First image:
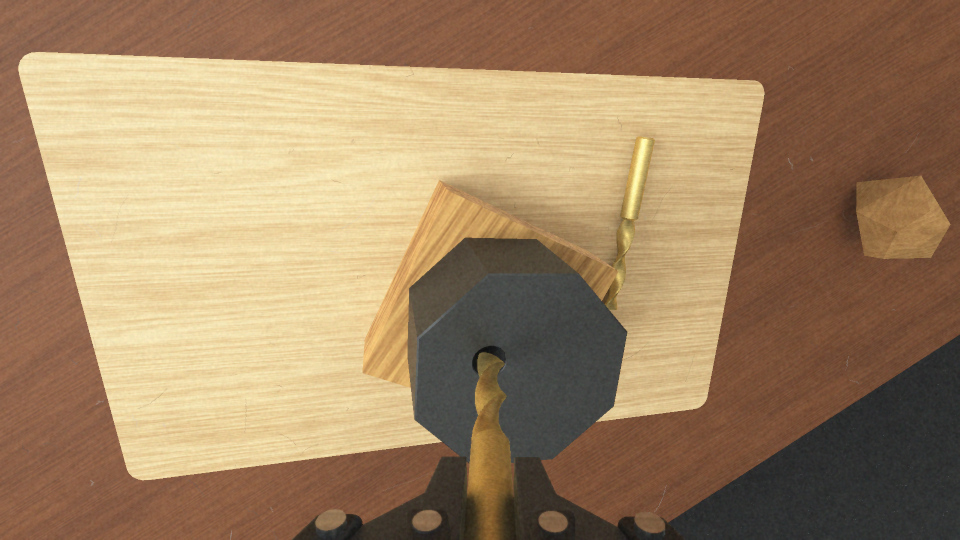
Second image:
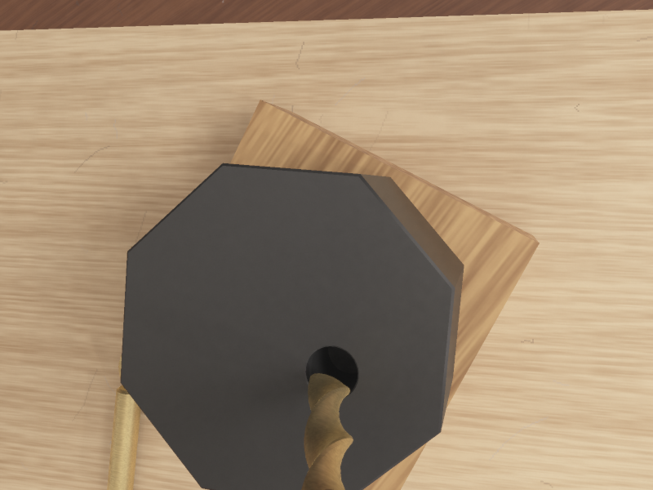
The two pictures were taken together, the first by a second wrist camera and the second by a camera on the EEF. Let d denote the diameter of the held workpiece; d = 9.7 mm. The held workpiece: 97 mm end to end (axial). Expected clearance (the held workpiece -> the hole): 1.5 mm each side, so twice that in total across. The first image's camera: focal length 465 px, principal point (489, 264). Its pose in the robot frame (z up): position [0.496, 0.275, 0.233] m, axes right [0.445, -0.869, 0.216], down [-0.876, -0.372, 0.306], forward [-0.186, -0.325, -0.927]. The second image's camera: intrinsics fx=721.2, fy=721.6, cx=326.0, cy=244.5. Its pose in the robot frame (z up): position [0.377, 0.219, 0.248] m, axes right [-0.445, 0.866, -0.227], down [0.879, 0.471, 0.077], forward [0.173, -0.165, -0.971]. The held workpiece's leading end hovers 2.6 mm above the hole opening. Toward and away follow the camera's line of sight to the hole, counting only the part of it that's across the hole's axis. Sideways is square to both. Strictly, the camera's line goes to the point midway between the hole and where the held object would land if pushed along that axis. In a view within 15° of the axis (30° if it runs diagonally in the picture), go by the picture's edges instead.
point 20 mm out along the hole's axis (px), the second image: (310, 396)
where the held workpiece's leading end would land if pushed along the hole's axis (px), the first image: (489, 356)

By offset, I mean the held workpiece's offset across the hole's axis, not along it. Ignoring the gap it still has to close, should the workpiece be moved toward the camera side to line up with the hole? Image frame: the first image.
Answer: No
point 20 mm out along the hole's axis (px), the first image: (502, 392)

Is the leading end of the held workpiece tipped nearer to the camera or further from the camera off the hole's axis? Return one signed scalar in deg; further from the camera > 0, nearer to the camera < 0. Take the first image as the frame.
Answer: 11.1

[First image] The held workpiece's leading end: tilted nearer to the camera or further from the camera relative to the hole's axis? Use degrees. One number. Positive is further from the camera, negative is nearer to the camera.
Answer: 11.1

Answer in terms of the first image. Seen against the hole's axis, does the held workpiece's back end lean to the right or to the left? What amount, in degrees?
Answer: left, 9.4 degrees

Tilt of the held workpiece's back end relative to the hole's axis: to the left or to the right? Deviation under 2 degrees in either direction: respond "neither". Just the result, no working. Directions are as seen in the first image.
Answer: left
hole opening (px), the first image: (489, 361)
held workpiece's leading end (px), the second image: (328, 385)
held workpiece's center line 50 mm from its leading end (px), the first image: (490, 437)
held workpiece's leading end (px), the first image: (490, 359)
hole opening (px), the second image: (331, 373)
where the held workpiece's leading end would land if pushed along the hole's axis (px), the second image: (331, 382)
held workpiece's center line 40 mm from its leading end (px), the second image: (328, 471)
